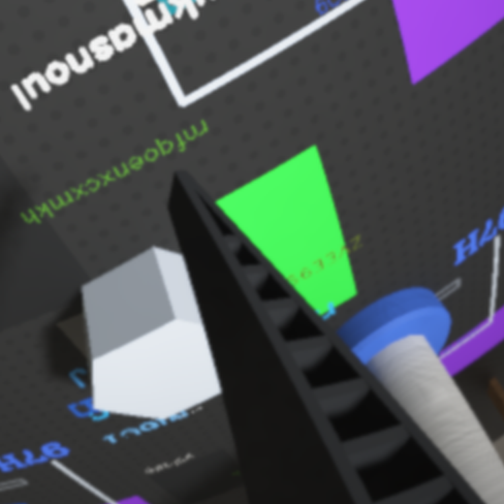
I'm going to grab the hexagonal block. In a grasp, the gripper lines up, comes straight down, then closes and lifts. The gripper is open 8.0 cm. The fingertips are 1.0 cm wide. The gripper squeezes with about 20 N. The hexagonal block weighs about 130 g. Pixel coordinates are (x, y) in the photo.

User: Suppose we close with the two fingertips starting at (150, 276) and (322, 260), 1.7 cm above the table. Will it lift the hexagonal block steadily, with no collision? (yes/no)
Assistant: no
